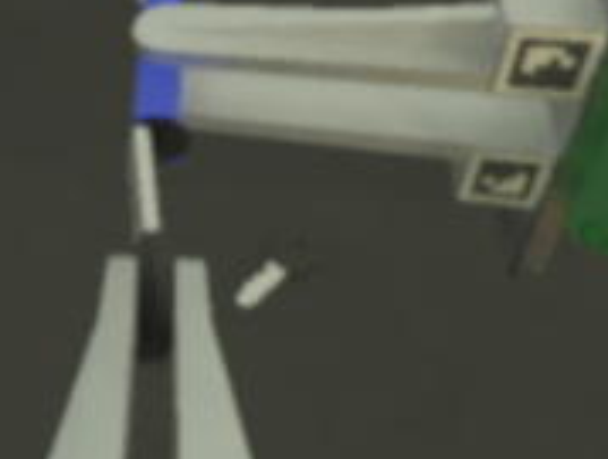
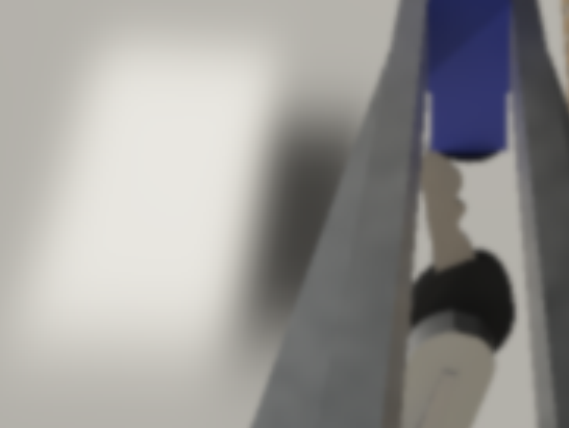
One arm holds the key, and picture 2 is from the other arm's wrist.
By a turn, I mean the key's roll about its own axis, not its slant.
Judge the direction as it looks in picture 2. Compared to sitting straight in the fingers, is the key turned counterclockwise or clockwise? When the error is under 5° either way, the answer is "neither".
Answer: Counterclockwise
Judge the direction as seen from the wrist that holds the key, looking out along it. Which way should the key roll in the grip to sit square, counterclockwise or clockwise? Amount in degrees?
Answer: Counterclockwise, 13.0°
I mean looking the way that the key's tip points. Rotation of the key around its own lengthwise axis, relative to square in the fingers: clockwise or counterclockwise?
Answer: Clockwise
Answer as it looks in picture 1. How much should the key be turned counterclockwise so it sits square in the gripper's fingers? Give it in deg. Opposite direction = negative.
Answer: 13.0
